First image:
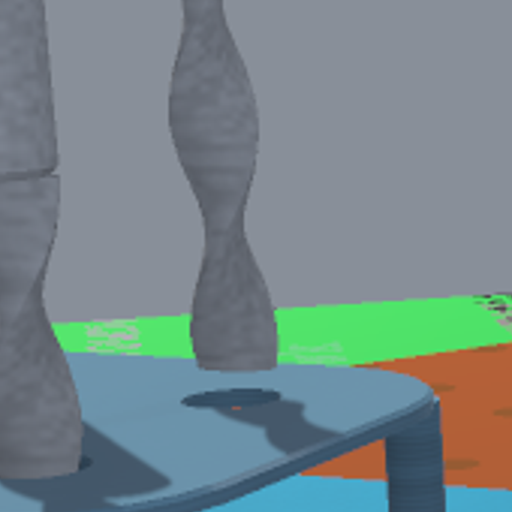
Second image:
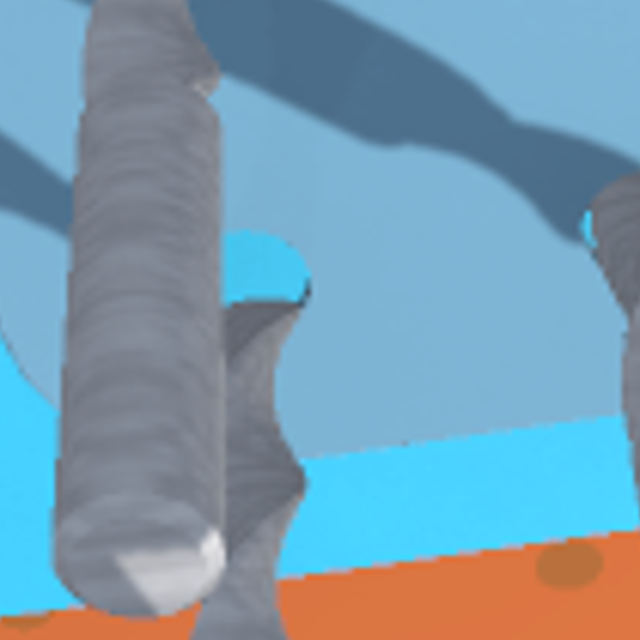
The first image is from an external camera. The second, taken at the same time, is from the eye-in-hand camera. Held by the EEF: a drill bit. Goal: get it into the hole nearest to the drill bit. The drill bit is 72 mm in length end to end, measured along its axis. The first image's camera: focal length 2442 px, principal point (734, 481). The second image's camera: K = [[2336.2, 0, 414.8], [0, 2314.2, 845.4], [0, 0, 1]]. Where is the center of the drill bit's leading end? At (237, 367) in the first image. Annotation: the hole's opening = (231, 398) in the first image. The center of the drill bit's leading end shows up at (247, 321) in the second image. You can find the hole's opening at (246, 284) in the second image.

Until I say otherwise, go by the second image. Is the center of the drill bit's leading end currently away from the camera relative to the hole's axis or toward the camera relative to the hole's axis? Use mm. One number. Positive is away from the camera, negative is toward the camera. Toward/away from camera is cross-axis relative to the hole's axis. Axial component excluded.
1.0
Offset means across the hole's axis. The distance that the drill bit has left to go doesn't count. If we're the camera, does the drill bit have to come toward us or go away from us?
toward us
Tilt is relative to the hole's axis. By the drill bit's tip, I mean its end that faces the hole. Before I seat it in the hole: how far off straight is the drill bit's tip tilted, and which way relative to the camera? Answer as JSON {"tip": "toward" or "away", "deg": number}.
{"tip": "away", "deg": 2}
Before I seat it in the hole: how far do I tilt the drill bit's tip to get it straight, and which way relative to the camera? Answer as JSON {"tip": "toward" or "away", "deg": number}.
{"tip": "toward", "deg": 2}
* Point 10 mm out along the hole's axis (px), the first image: (222, 280)
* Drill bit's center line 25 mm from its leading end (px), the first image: (208, 68)
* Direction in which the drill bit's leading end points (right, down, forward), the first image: [0.04, 0.96, 0.27]
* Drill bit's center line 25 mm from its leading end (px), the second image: (248, 578)
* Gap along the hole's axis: 2.5 mm
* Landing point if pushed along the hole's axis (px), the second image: (247, 297)
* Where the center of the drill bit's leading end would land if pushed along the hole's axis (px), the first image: (239, 396)
